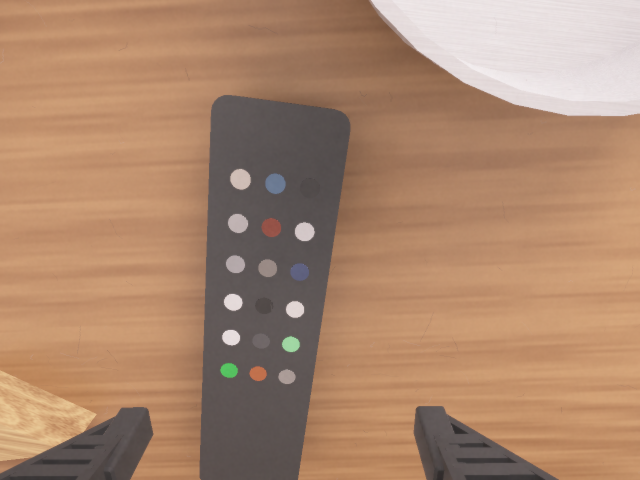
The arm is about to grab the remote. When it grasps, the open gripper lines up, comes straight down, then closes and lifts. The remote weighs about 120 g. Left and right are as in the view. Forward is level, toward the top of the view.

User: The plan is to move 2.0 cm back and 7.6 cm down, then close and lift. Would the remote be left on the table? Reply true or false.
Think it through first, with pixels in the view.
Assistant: Open fingertips: [230, 321] and [371, 320]
Their height above the table: 0.3 cm
Way in: a finger hits the remote at [220, 350].
Answer: true
